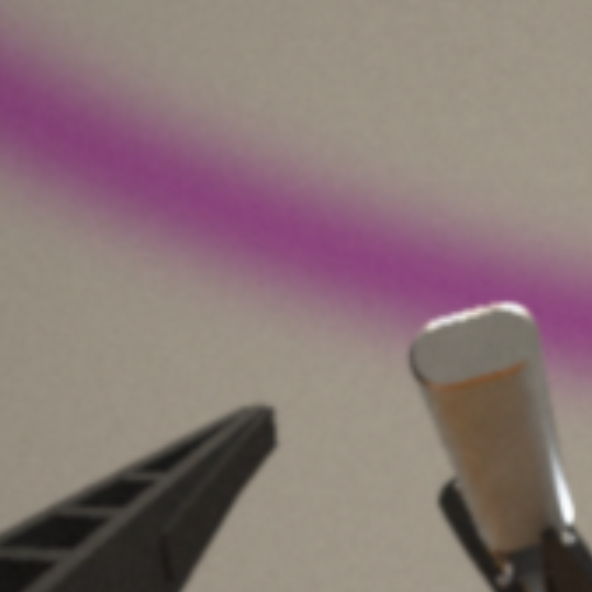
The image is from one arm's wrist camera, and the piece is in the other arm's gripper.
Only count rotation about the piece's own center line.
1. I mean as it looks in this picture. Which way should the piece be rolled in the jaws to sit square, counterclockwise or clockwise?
counterclockwise
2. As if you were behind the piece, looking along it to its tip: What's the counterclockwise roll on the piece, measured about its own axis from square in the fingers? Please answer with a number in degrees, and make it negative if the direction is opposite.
18
